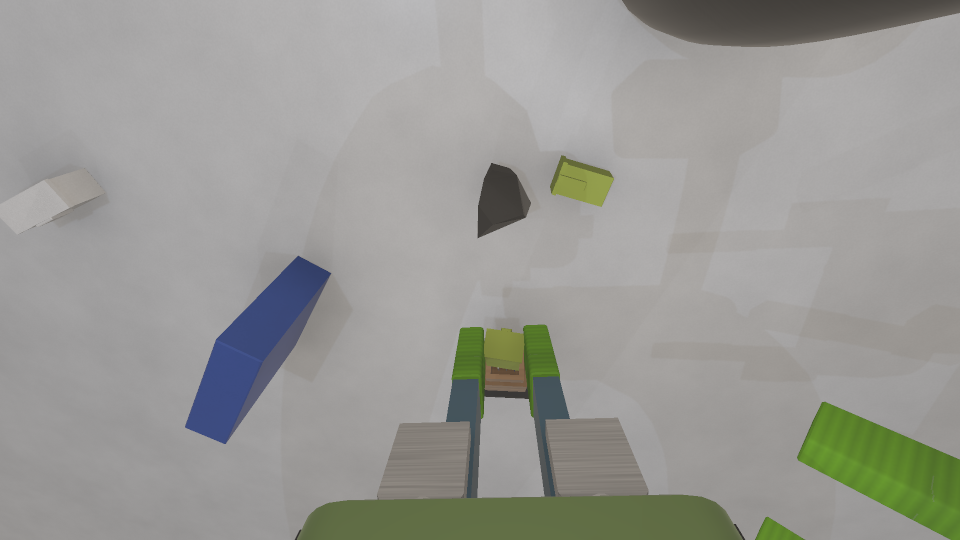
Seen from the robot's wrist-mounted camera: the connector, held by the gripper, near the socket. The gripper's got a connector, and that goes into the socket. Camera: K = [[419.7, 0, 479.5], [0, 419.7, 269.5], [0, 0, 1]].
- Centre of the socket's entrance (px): (505, 363)
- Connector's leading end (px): (504, 356)
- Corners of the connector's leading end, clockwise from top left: (490, 341), (521, 346), (518, 370), (486, 365)
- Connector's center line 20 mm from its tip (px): (504, 347)
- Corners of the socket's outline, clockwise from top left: (491, 351), (519, 353), (519, 375), (490, 373)
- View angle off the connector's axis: 10°
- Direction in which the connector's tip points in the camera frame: [0.06, 0.37, 0.93]

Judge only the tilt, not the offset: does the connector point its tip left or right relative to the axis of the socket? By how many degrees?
0°

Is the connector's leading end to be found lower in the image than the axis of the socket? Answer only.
Yes

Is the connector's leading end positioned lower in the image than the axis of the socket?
Yes

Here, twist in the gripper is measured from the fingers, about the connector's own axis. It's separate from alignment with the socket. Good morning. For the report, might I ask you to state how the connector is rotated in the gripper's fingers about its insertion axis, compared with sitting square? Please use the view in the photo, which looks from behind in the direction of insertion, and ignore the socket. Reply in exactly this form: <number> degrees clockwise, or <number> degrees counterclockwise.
11 degrees clockwise

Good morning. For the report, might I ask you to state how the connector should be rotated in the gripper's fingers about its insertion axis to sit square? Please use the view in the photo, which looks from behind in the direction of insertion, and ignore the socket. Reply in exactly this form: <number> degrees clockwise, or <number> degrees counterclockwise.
11 degrees counterclockwise
